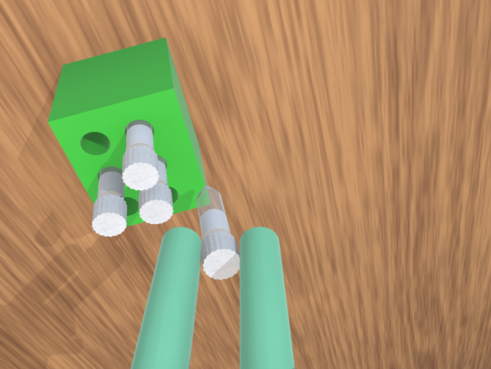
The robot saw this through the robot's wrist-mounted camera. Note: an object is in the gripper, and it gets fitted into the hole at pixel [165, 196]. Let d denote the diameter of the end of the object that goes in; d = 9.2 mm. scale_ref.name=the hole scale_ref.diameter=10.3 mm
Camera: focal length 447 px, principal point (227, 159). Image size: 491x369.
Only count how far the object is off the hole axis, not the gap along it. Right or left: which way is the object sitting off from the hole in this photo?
right
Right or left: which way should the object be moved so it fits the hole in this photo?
left
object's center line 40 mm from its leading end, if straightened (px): (223, 272)
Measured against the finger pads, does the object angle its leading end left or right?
left
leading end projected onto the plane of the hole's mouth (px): (204, 175)
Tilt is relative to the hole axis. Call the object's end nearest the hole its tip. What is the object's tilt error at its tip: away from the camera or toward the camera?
The tip is off by 12° away from the camera.
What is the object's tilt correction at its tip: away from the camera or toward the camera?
The tip needs 12° toward the camera.
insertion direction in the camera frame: [-0.17, -0.60, 0.78]
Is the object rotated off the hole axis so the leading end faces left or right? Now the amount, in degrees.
right, 1°
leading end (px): (206, 188)
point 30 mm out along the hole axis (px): (170, 253)
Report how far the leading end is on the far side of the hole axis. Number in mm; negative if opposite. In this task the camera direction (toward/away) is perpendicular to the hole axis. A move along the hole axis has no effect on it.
-8
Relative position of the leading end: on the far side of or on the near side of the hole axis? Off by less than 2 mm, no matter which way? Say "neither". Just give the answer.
near side
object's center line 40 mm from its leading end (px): (220, 253)
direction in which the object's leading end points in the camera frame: [-0.14, -0.44, 0.89]
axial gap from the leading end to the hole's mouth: 8 mm
